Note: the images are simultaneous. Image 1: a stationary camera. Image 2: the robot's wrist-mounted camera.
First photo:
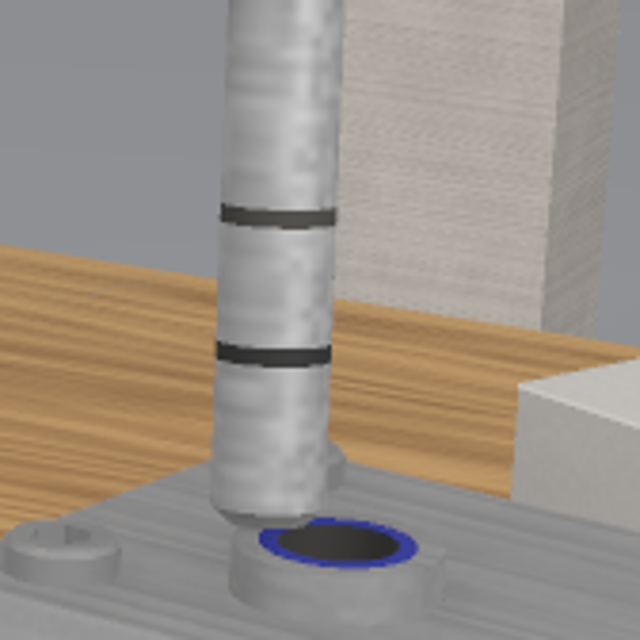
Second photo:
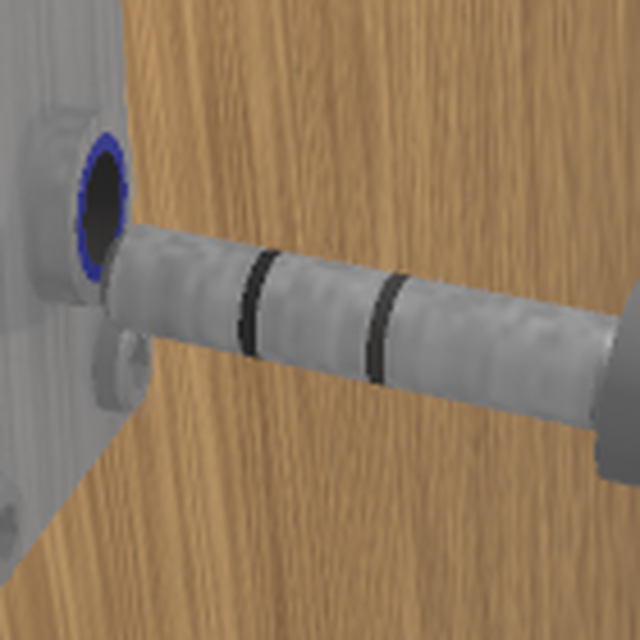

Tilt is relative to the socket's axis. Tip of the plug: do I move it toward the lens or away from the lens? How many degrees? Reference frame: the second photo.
Toward the lens, 3°
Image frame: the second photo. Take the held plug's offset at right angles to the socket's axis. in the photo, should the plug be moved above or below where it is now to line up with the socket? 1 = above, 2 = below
1
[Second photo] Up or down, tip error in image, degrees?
Up 6°
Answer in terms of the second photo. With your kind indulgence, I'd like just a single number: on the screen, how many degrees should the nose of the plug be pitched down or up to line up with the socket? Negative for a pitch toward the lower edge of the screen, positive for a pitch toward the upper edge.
-6°
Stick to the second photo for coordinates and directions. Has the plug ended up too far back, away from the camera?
Yes
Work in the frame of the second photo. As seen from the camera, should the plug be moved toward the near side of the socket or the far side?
near
